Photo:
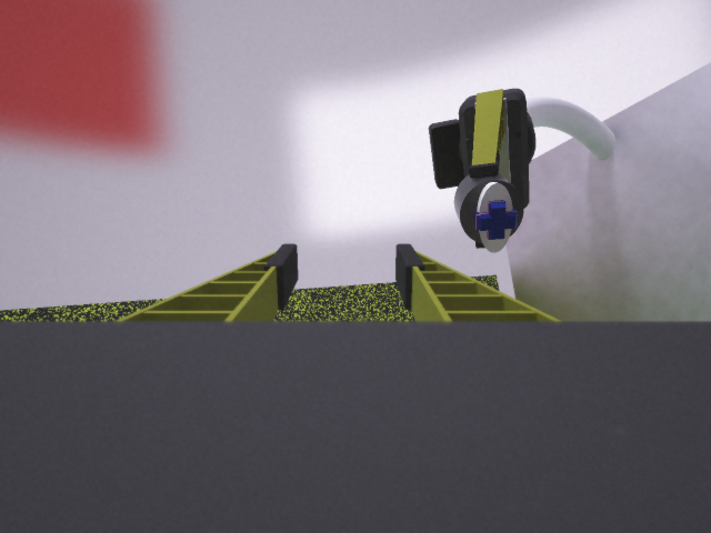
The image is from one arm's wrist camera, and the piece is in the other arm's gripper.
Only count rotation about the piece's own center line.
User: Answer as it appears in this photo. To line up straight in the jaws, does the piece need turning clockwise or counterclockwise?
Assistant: counterclockwise

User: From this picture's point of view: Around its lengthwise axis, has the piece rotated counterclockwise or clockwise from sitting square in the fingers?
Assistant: clockwise
